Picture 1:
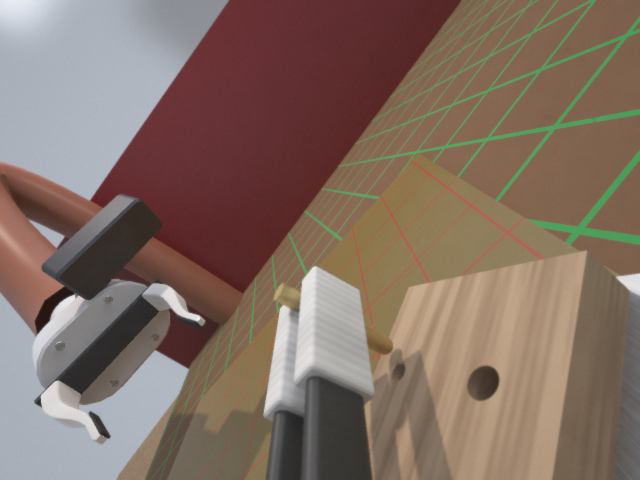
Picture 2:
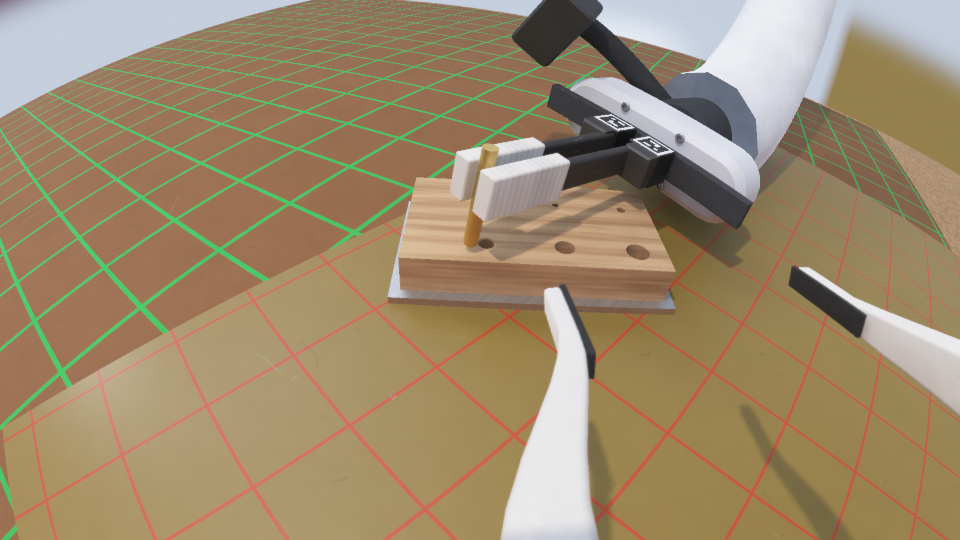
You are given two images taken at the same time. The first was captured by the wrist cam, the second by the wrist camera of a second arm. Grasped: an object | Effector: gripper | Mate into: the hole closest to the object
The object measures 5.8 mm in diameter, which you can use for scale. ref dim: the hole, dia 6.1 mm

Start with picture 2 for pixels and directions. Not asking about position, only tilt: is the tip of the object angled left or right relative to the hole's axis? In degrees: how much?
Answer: 7° left
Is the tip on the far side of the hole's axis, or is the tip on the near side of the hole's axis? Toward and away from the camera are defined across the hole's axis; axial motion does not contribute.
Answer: Near side
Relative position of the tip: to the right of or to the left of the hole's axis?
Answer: Left
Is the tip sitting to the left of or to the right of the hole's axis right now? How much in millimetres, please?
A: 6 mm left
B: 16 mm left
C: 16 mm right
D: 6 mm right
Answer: A
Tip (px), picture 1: x=390, y=349
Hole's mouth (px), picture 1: x=397, y=372
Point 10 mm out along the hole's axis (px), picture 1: x=372, y=355
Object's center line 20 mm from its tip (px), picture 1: x=340, y=323
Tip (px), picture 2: x=469, y=245
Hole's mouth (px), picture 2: x=486, y=243
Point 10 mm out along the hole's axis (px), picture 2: x=488, y=222
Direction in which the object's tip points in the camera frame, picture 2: [-0.18, 0.74, 0.65]
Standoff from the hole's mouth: 2 mm
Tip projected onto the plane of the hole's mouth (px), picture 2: x=469, y=249
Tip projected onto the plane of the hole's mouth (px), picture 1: x=395, y=351
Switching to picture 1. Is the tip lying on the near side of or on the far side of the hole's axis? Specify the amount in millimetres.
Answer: 7 mm to the far side
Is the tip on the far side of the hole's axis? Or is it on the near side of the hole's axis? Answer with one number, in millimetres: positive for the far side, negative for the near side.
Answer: +7
